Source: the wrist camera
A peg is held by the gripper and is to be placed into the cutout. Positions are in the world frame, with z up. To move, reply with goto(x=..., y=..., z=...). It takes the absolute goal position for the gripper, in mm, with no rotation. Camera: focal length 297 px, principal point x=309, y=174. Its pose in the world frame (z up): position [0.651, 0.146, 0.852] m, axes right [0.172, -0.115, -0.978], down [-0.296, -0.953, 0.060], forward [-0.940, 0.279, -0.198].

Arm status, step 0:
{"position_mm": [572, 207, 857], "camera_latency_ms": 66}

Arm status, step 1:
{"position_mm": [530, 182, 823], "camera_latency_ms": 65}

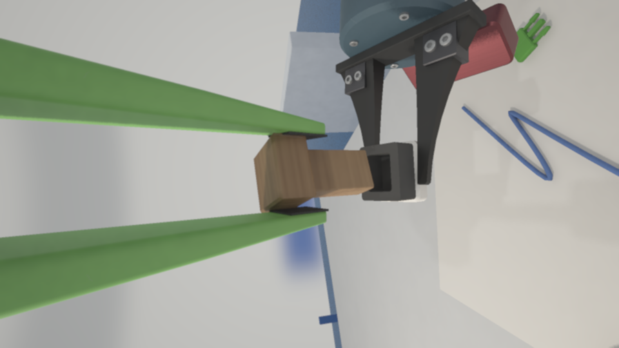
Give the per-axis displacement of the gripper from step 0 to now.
[-42, -25, -34]

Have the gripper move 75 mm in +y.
goto(x=530, y=257, z=823)
